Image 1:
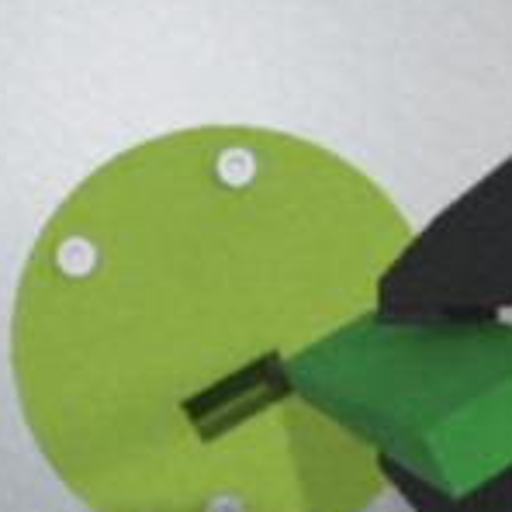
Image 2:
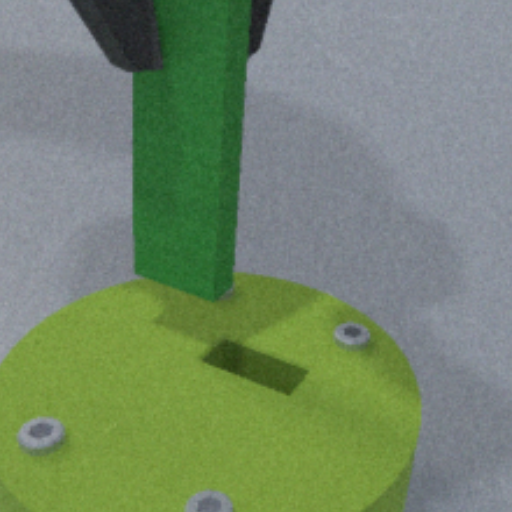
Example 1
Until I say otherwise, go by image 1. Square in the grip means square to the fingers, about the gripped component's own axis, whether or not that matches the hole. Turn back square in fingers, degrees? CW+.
+30°
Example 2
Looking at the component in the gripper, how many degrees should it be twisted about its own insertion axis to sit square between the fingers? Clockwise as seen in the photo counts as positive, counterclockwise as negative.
30°
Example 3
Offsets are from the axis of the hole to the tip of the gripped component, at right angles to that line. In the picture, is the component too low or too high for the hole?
It's too high in the picture.
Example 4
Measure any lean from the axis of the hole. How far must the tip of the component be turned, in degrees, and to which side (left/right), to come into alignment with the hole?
2 degrees, right
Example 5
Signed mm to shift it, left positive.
13.7 mm
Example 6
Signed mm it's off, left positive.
-13.7 mm
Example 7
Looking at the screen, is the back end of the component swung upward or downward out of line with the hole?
downward
